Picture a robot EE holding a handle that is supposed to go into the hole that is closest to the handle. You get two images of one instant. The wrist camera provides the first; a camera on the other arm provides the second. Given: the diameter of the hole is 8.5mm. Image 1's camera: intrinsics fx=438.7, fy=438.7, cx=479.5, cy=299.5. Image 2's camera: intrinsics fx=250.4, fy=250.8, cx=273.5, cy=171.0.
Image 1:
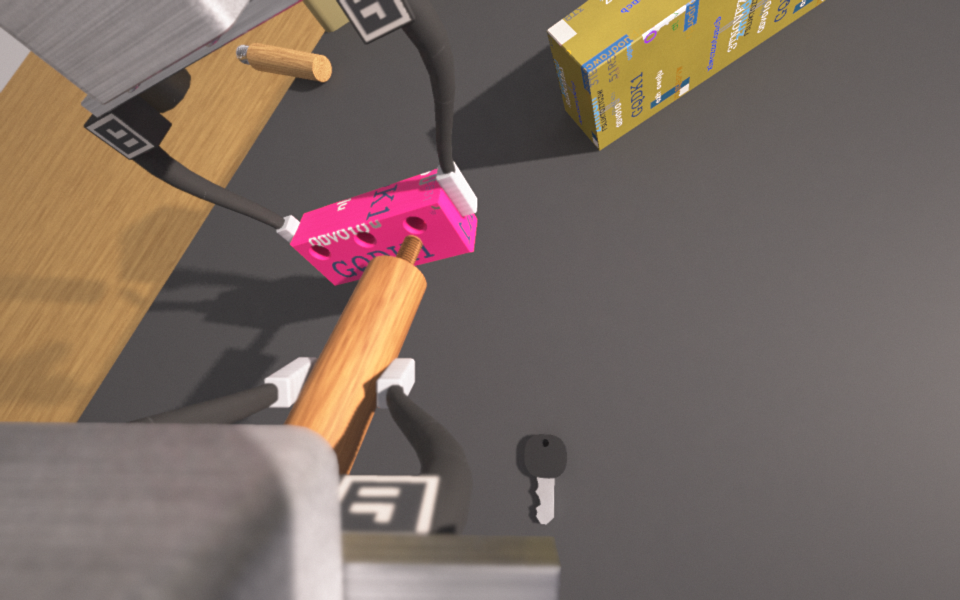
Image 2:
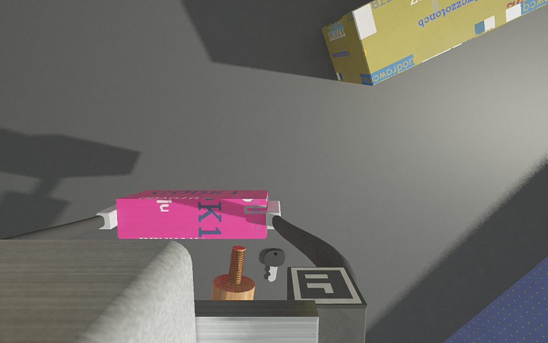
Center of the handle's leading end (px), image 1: (413, 241)
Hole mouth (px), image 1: (415, 225)
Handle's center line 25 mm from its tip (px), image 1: (392, 287)
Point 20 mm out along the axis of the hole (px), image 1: (406, 260)
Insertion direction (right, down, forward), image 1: [0.08, -0.81, 0.59]
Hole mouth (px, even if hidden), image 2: (238, 234)
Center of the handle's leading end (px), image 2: (239, 247)
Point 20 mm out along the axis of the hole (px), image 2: (238, 268)
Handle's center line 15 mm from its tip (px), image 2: (235, 273)
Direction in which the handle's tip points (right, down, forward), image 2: [0.14, -0.99, 0.02]
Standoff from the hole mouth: 8.4 mm
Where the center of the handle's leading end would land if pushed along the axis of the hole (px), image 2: (239, 233)
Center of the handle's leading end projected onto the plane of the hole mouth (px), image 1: (417, 227)
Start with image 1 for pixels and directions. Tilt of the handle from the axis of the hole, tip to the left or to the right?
Right
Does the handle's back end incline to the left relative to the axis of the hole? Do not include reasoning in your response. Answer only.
Yes
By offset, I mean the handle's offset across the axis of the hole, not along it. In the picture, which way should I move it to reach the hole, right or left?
left
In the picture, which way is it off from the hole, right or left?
right
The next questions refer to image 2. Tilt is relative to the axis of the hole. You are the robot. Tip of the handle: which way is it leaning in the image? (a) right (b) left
a
